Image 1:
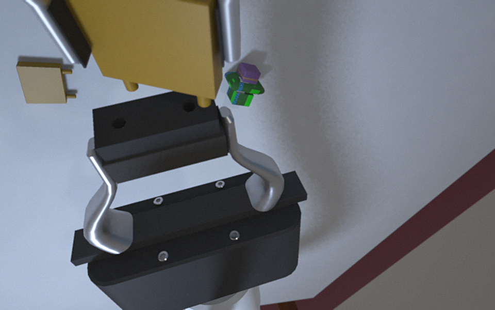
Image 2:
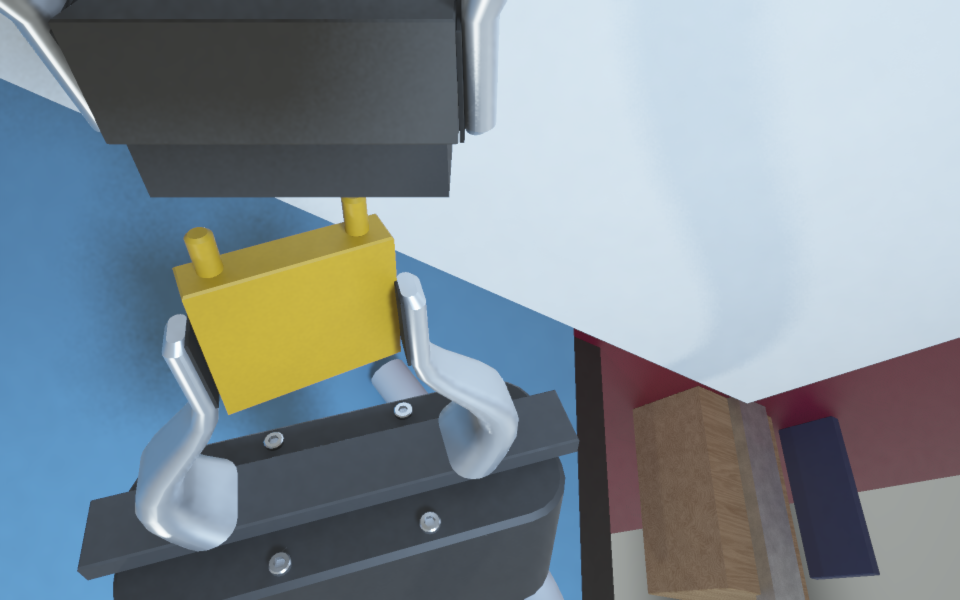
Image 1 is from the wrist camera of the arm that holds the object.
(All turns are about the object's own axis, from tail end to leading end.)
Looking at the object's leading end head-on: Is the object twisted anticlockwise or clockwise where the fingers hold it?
anticlockwise

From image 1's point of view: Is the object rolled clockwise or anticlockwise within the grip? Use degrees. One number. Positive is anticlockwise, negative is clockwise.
-13

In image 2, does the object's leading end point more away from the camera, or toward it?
toward
